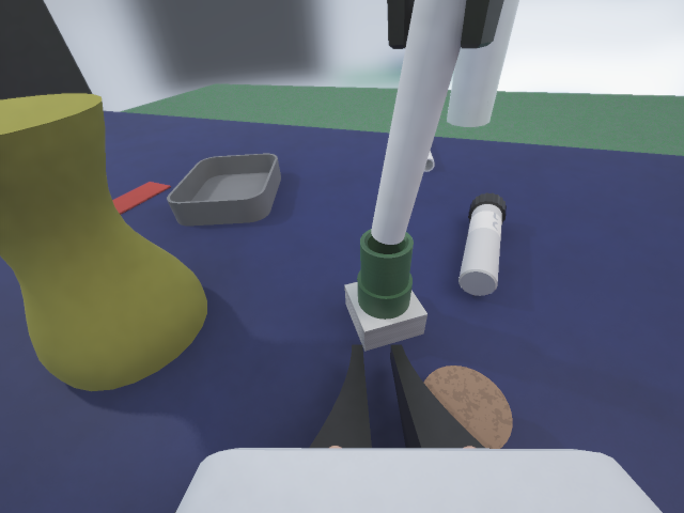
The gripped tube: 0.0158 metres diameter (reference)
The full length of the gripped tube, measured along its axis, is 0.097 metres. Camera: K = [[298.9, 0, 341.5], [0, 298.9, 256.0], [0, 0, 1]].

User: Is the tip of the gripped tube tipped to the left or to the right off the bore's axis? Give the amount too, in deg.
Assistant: Left, 8.1°
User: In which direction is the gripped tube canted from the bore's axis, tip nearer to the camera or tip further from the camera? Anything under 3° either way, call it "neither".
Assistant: Further
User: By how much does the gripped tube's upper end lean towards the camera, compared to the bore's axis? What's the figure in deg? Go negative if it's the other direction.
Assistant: +4.9
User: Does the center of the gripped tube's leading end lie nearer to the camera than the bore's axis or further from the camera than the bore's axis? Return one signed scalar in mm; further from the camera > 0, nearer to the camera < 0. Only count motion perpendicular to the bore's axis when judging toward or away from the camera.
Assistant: -3.0
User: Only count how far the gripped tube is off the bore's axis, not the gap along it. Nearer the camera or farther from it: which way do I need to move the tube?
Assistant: Farther from it.
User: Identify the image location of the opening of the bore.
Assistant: (386, 240)
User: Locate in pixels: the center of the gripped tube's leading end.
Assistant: (387, 233)
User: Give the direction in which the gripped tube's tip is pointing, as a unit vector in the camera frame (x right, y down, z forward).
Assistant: [-0.07, 0.70, 0.71]
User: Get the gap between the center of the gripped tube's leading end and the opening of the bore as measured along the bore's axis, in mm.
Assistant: 6.5 mm
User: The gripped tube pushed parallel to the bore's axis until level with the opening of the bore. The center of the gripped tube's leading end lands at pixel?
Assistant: (387, 244)
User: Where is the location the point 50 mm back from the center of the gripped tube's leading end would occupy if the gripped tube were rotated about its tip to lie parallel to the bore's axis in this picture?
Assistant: (393, 121)
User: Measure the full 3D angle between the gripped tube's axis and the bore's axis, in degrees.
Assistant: 9.5°
